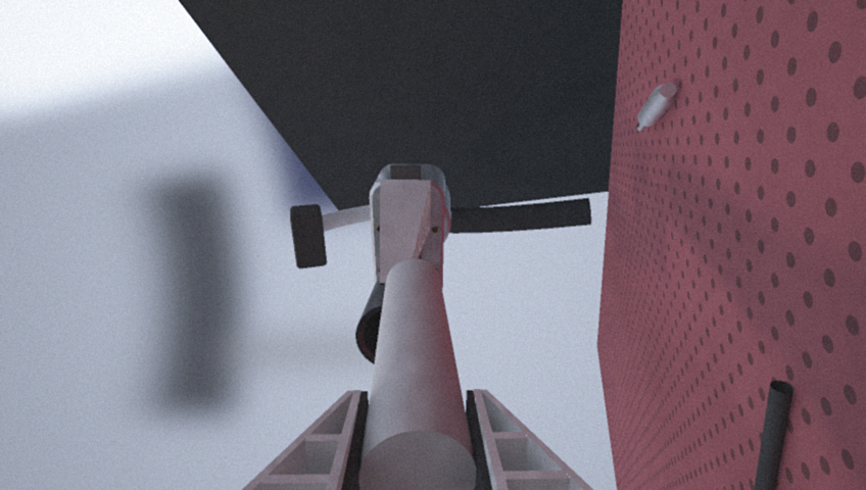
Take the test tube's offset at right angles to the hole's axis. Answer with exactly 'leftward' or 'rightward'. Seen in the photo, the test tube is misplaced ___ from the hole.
rightward
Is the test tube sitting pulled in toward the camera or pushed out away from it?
Pulled in toward the camera, 32 mm.
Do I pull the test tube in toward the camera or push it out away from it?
Push it out away from the camera, 32 mm.
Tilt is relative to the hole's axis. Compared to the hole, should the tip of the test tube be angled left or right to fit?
Right.
